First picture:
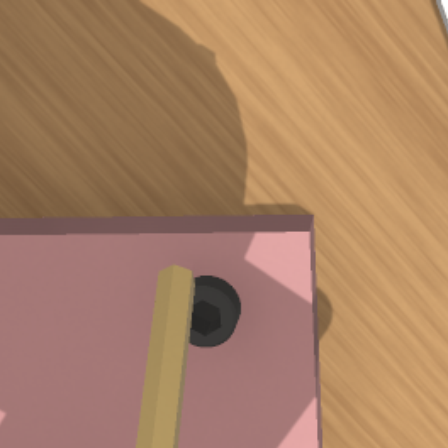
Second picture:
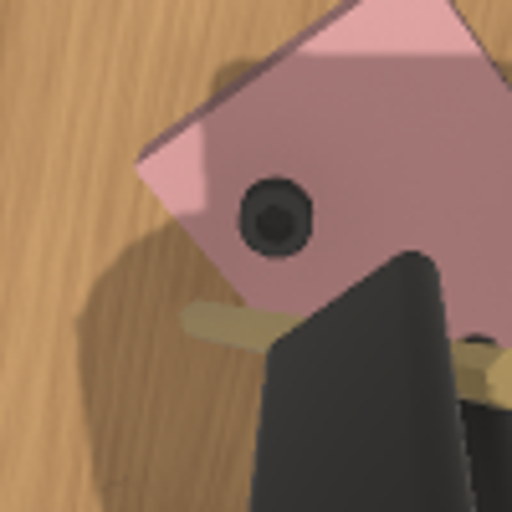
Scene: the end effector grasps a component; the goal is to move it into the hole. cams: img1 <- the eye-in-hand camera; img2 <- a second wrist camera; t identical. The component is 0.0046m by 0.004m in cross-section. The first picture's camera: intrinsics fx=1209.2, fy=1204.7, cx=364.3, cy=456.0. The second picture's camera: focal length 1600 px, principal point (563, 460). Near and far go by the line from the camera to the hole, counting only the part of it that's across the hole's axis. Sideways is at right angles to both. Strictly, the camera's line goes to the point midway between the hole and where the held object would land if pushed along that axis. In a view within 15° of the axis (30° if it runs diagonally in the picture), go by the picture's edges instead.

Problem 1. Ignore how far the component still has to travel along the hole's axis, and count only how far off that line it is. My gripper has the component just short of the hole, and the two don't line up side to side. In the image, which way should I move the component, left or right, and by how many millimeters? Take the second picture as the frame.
Right, 7 mm
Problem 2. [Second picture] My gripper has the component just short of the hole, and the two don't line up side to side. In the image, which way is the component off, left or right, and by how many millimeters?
Left, 7 mm
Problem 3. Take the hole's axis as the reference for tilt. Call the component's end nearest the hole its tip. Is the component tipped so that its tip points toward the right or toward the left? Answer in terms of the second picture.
Its tip points toward the left.
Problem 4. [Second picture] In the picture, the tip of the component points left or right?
left
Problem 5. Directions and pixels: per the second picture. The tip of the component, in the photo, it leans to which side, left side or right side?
left
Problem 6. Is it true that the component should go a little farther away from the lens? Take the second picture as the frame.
No
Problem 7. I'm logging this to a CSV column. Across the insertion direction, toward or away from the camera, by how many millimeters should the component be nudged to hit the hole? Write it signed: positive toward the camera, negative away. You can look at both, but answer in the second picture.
8
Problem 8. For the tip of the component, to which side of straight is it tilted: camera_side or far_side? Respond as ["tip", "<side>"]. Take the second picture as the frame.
["tip", "far_side"]
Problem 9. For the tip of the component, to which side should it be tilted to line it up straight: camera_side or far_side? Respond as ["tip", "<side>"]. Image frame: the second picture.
["tip", "camera_side"]
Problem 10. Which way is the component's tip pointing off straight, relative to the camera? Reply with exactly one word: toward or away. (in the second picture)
away
